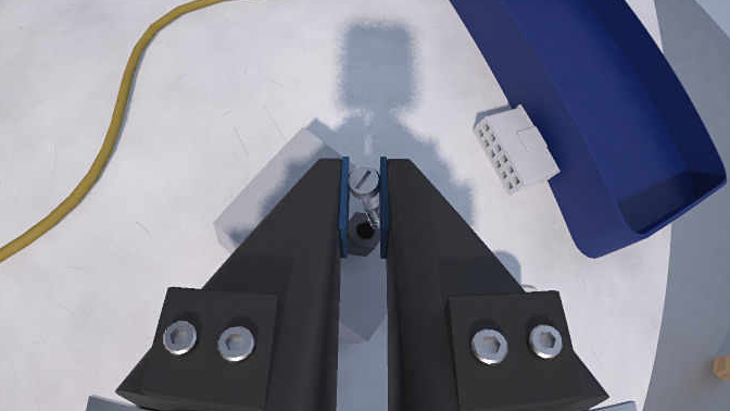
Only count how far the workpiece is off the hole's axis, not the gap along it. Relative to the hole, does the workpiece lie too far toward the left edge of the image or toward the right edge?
It lies too far toward the right edge.
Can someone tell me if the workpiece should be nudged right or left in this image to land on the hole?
It should be nudged left.
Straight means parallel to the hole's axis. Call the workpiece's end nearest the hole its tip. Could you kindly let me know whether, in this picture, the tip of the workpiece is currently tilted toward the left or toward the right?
The tip is tilted toward the right.
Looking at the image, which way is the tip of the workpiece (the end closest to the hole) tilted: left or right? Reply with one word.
right
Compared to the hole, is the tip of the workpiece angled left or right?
Right.
